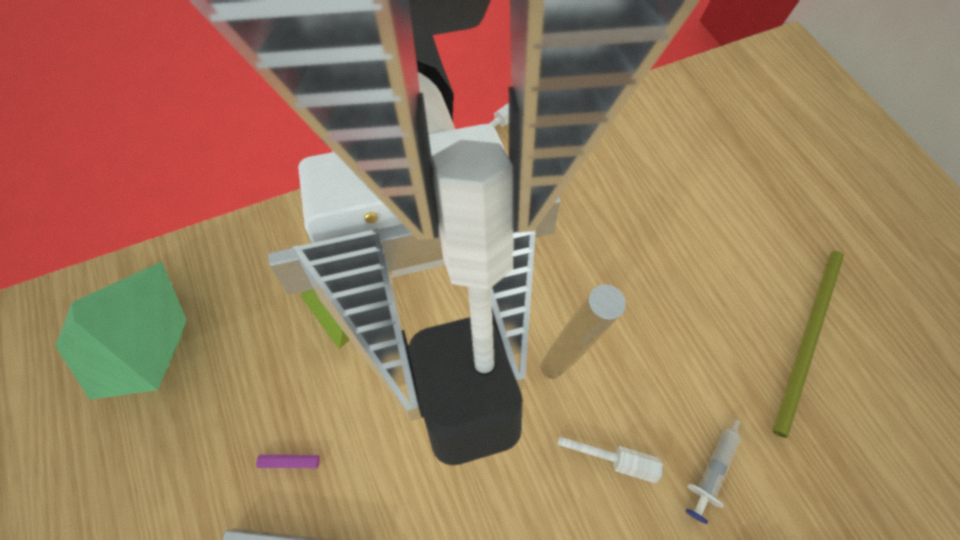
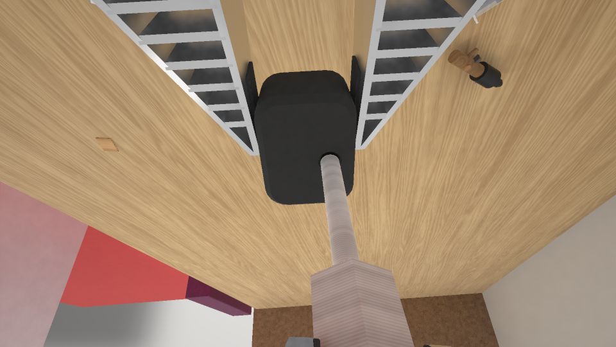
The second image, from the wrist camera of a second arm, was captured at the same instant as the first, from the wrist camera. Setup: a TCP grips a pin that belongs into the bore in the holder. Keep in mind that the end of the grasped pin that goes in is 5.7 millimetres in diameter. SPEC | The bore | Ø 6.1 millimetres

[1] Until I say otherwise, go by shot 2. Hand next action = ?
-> It's lined up and straight, so slide it straight in.

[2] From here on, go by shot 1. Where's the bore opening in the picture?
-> (484, 364)

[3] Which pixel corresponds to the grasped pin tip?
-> (484, 364)

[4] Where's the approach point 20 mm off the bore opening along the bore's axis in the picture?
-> (481, 323)

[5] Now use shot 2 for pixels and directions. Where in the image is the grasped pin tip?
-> (329, 162)

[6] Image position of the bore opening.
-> (329, 161)

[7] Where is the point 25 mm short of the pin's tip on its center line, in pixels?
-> (339, 222)

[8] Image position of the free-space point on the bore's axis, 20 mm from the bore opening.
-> (337, 206)

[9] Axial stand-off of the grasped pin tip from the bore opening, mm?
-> 0.4 mm

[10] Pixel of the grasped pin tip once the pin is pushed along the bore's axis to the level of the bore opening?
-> (329, 161)

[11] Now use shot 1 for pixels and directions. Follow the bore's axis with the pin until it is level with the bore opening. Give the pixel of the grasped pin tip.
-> (484, 365)
